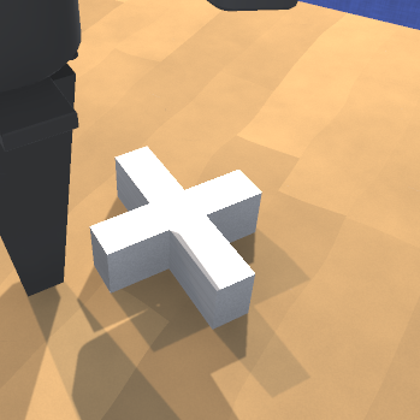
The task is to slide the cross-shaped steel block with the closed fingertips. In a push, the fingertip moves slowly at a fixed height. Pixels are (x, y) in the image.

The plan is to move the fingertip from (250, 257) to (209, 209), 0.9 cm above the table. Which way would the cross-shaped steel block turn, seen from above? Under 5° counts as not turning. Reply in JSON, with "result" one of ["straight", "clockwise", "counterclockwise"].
{"result": "counterclockwise"}
